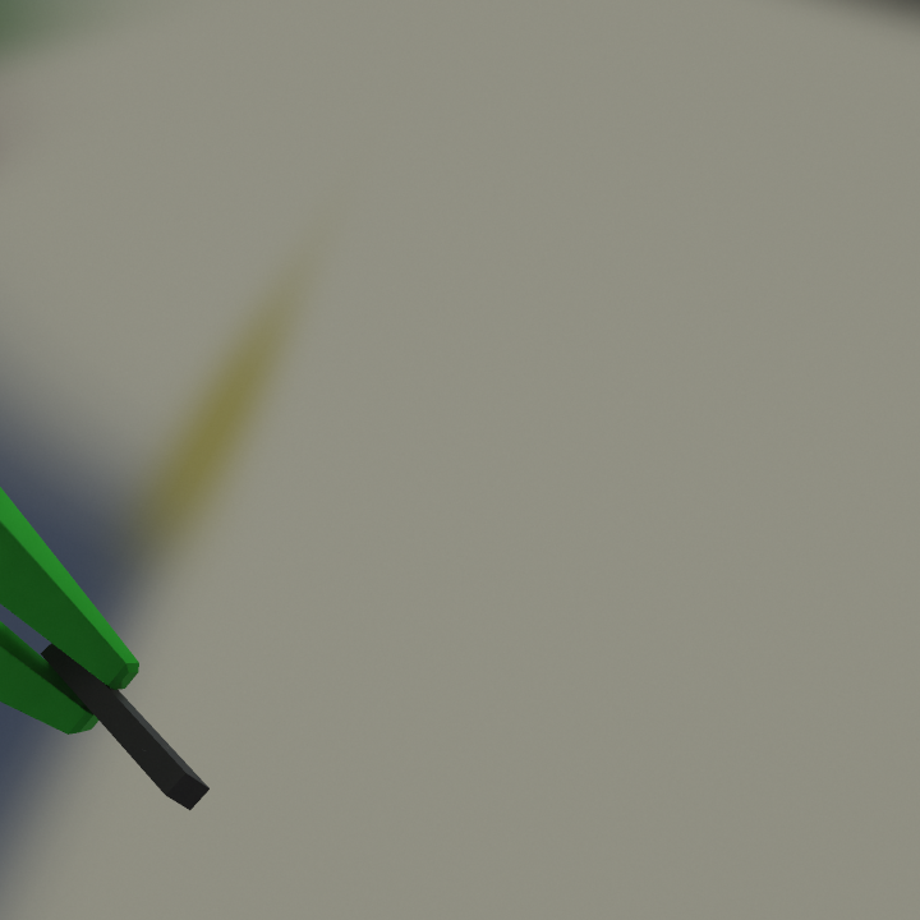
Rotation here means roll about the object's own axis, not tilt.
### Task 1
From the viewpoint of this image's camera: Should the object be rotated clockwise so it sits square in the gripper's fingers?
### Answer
no
